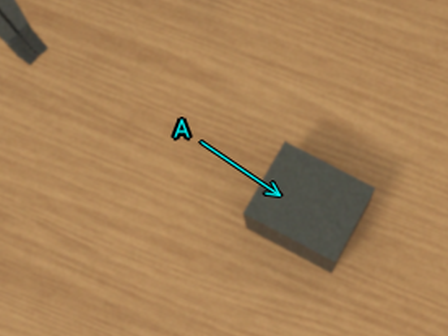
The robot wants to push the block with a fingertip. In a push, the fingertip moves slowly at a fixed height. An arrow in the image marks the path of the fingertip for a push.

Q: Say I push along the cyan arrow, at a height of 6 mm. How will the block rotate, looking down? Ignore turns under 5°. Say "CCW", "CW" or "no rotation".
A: no rotation
